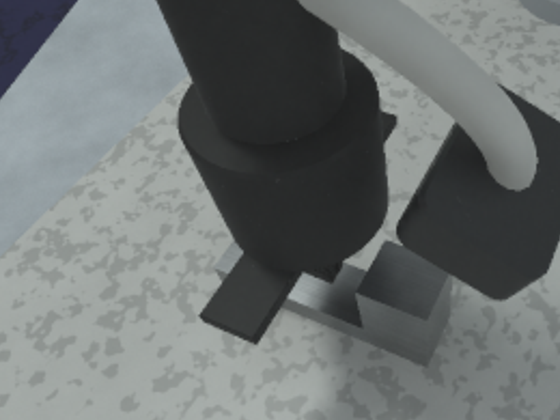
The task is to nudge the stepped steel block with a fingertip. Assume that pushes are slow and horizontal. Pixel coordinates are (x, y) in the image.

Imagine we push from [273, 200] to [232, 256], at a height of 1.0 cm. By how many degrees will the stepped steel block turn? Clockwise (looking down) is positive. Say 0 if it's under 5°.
-15
